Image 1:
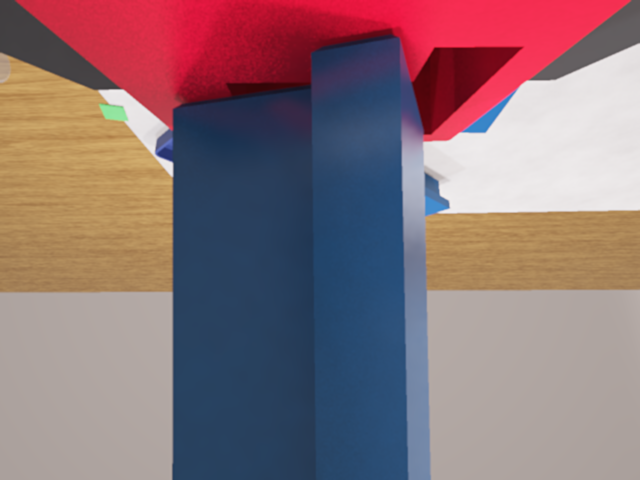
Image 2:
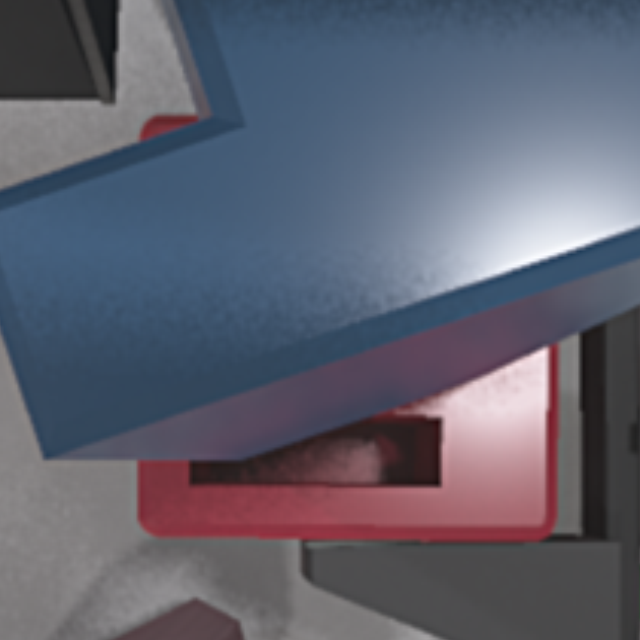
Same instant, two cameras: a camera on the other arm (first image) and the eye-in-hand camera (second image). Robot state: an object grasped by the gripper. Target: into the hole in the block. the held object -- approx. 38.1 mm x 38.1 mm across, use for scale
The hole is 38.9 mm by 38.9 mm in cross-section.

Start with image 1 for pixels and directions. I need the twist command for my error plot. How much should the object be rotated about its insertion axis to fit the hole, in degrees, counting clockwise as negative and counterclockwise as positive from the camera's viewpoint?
-19°

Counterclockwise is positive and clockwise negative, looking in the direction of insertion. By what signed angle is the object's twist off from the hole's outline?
+19°

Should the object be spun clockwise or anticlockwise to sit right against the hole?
clockwise

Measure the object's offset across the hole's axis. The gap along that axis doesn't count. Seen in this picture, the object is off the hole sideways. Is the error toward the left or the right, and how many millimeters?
Toward the left, 8.7 mm

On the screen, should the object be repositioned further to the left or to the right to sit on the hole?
It should be repositioned further to the right.

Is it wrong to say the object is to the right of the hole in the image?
Yes
